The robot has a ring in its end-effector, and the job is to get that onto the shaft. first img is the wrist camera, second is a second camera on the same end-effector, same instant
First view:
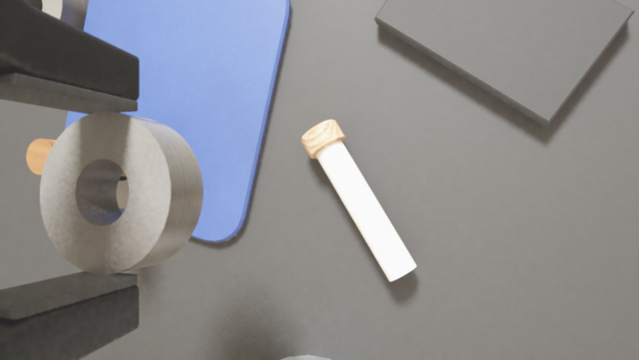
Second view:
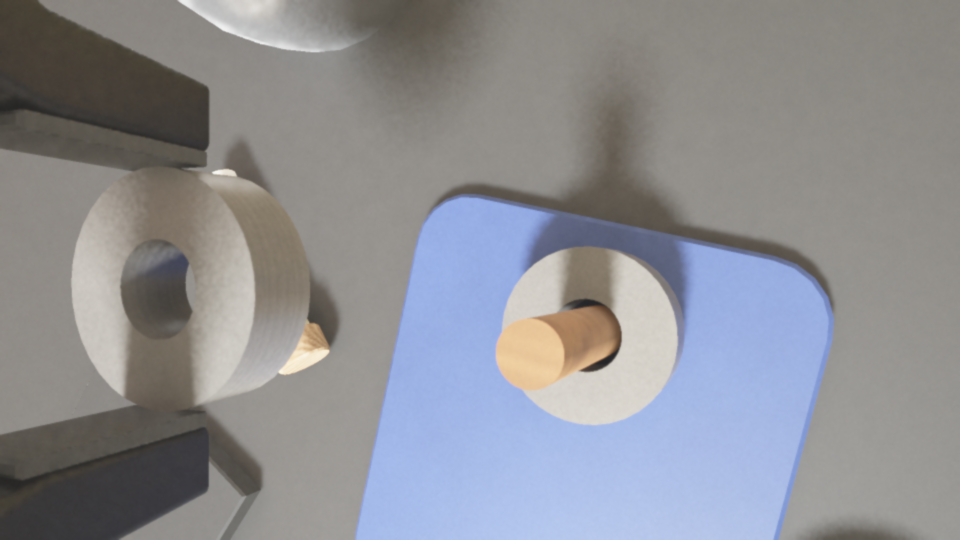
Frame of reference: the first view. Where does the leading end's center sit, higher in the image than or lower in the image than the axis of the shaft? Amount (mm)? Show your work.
Leading end at x=140, y=193, shaft at x=40, y=156
Gap along the axis ≈ 12.4 mm
Pushed straight on, it lands at x=174, y=191
Its miss has a component of 31.8 px toward the bottom of the picture
Scale that way ≈ 3.87 px/mm
Offset = 31.8 / 3.87 = 8.2 mm
So: Lower, 8.2 mm

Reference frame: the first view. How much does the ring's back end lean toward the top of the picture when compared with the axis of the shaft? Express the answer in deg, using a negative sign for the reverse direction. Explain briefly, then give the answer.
Leading end at x=140, y=193
10 mm back along its center line: x=106, y=192
If it were straight, that would be at x=106, y=194
The difference has a component of 1.8 px toward the top of the picture
At about 5.07 px/mm, that's 1.8 / 5.07 = 0.4 mm
Its back end leans asin(0.4 / 10) = 2° that way, so its leading end points toward the bottom of the picture
So: +2

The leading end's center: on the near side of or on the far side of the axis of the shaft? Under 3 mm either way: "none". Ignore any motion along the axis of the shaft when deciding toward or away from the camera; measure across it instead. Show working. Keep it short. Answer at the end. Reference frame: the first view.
The first view: leading end at x=140, y=193, shaft at x=40, y=156
The second view: leading end at x=220, y=285, shaft at x=529, y=354
Let g be the gap along the axis, d the offset away from the first view's camera, and s the offset downward in the first view
s ≈ 8.2 mm
In the first view it looks -19.1 mm out along the axis: 0.75 g + 0.66 d - 0.02 s = -19.1
In the second view it looks 38.9 mm out along the axis: 0.34 g - 0.87 d - 0.35 s = 38.9
Solving: g = 12.7 mm, d = -43.1 mm
So: Near side
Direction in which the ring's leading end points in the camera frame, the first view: [0.31, 0.04, 0.95]
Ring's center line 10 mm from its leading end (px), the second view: x=164, y=289
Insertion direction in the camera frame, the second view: [0.40, 0.00, 0.92]
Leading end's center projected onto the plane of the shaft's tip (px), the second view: x=276, y=284

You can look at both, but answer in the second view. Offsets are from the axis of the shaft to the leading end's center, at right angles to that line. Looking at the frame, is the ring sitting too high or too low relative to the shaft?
Too high
